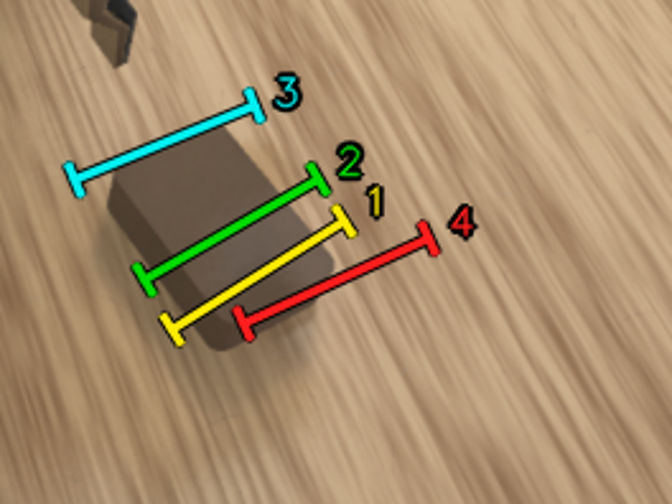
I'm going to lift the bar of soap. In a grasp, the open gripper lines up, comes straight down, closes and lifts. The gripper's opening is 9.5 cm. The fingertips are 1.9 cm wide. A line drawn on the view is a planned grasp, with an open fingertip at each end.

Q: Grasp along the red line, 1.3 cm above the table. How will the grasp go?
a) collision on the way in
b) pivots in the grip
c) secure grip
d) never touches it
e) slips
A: a
